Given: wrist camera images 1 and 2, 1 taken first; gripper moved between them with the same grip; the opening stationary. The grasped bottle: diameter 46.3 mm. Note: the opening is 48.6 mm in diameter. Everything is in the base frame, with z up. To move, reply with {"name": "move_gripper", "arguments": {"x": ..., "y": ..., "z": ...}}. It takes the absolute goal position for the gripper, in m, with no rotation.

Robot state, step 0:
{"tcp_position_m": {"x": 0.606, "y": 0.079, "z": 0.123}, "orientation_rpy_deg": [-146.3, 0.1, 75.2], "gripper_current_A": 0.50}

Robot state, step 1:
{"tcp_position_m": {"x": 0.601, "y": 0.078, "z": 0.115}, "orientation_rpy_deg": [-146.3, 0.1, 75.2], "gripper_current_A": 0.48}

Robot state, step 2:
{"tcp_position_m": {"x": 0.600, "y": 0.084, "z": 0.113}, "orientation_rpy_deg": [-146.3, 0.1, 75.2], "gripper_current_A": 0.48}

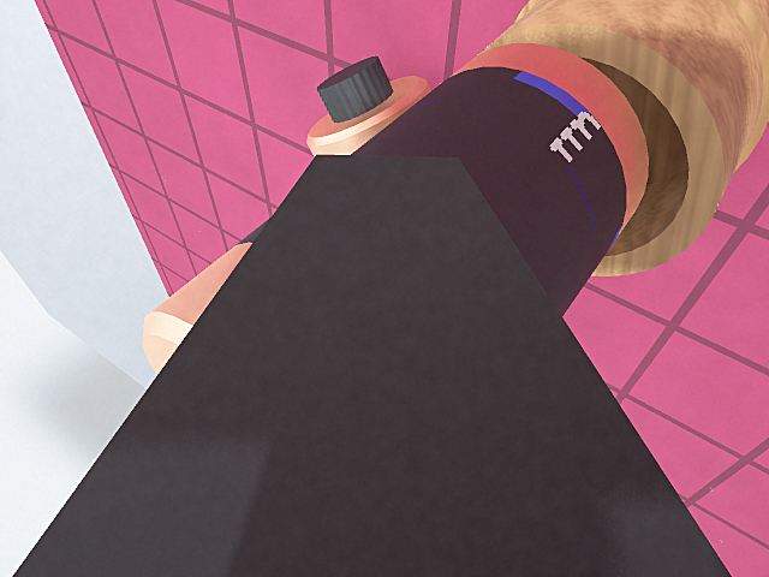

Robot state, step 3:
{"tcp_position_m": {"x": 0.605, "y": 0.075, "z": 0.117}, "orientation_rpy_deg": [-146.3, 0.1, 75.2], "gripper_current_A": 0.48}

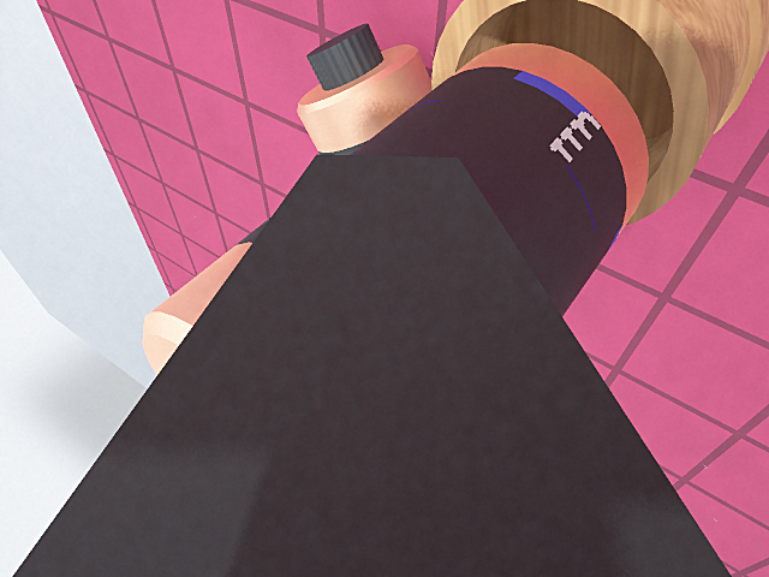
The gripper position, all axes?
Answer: {"x": 0.605, "y": 0.075, "z": 0.117}

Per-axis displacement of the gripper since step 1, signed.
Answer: {"x": 0.004, "y": -0.003, "z": 0.002}
